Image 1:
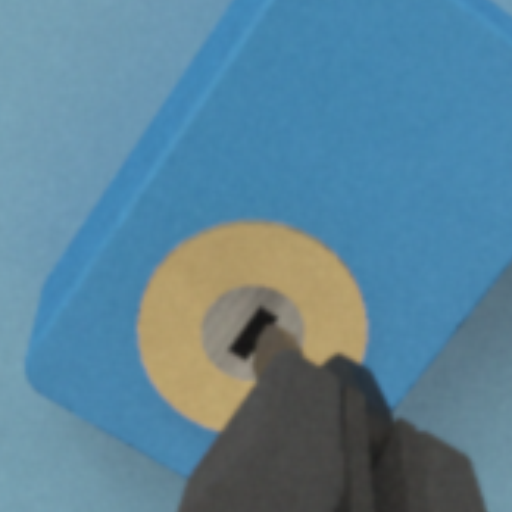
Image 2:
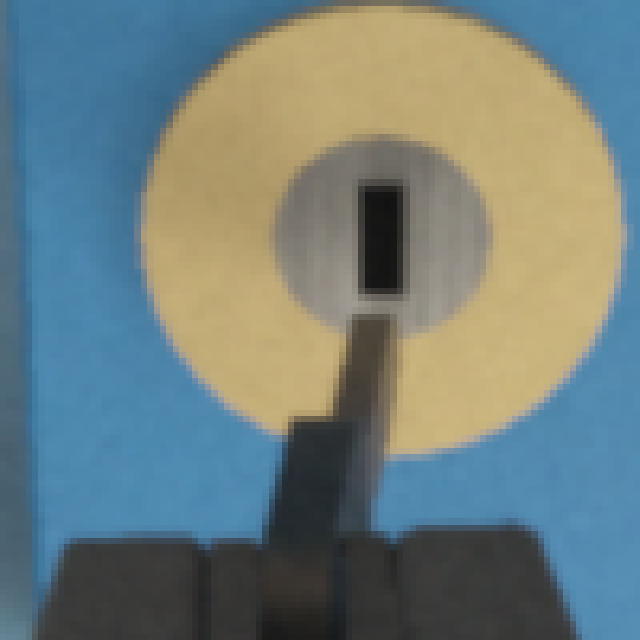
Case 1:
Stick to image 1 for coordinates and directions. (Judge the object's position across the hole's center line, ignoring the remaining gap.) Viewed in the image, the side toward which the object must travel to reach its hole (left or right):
Left
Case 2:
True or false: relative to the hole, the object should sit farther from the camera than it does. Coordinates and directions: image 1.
True
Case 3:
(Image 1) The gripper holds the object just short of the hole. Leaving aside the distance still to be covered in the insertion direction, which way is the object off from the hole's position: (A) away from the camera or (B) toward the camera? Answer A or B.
B
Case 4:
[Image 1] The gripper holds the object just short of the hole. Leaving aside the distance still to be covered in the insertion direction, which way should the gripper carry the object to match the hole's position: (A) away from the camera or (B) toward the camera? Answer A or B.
A
